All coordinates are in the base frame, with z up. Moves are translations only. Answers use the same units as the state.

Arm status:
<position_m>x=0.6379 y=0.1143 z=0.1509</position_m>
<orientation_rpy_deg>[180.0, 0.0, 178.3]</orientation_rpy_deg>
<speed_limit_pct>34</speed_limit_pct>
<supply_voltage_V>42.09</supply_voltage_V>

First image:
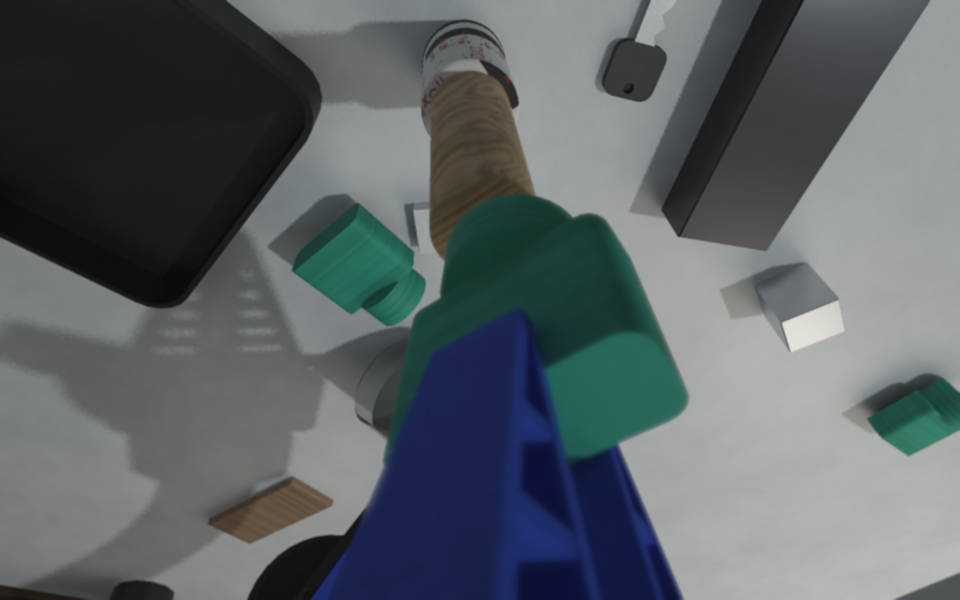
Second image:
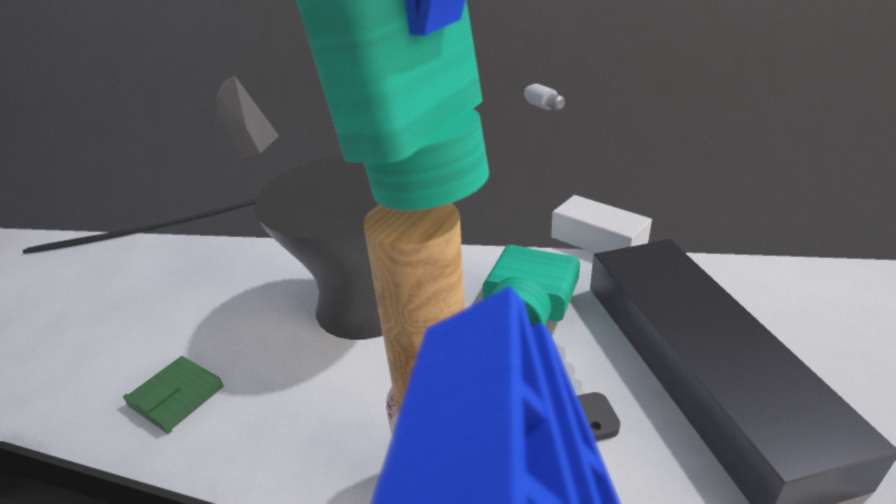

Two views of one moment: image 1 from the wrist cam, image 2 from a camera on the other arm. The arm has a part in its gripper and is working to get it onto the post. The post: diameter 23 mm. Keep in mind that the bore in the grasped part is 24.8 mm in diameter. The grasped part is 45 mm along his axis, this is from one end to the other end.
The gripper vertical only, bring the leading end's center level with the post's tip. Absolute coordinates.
x=0.6379 y=0.1143 z=0.1423

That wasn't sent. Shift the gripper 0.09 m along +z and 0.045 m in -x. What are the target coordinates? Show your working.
Now at x=0.6379 y=0.1143 z=0.1509
Move by x=-0.0450 y=0.0000 z=0.0900
x: 0.6379 - 0.0450 = 0.5929
y: 0.1143 + 0.0000 = 0.1143
z: 0.1509 + 0.0900 = 0.2409
So: x=0.5929 y=0.1143 z=0.2409
